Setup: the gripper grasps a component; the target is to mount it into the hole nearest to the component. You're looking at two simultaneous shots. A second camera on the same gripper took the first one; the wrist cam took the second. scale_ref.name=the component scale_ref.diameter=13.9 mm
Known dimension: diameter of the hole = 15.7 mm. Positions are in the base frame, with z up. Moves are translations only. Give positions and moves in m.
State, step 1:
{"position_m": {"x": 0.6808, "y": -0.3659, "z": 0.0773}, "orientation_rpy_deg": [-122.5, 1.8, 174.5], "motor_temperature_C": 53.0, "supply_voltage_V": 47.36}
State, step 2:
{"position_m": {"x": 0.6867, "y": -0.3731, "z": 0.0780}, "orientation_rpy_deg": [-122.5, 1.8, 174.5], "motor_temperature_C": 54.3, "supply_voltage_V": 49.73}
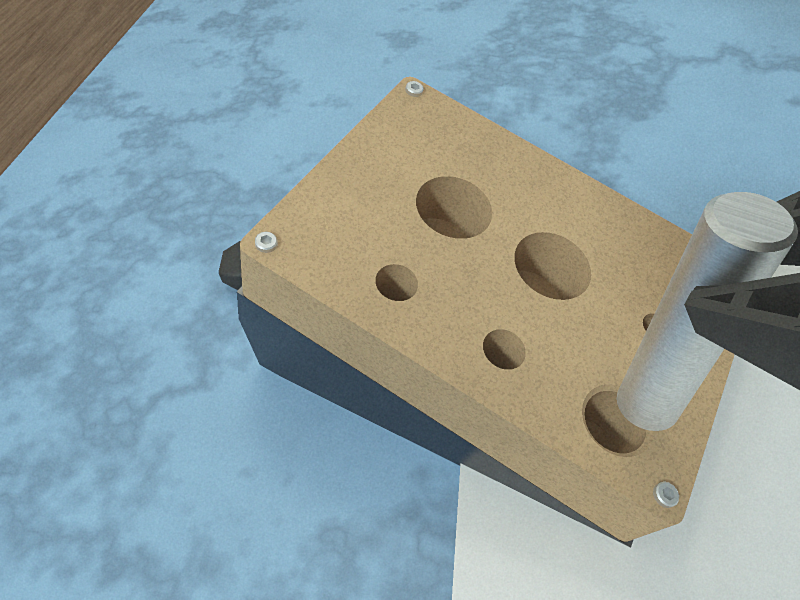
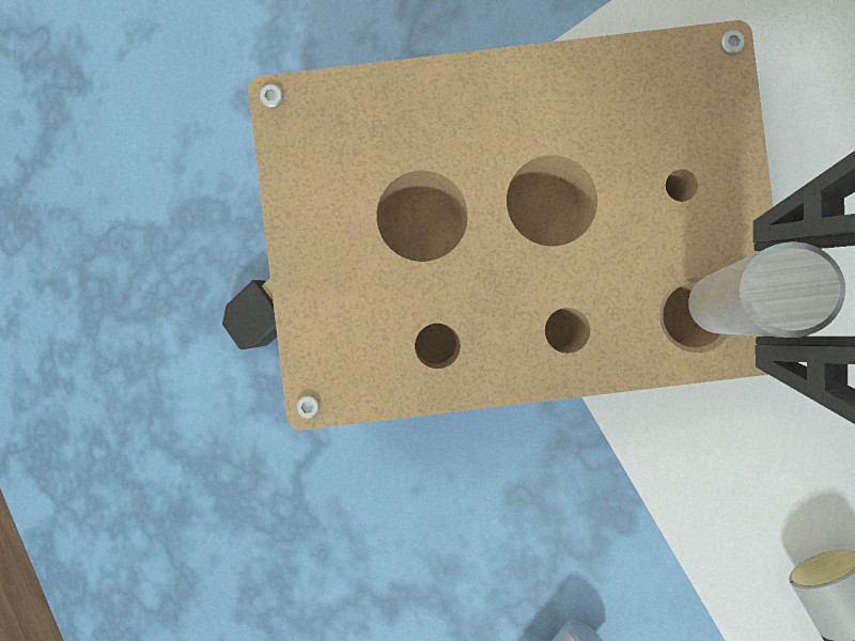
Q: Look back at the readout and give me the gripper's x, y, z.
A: {"x": 0.6867, "y": -0.3731, "z": 0.0780}
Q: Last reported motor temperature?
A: 54.3 C
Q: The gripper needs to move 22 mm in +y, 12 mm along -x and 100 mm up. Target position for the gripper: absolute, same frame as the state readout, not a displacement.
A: {"x": 0.6747, "y": -0.3511, "z": 0.1780}
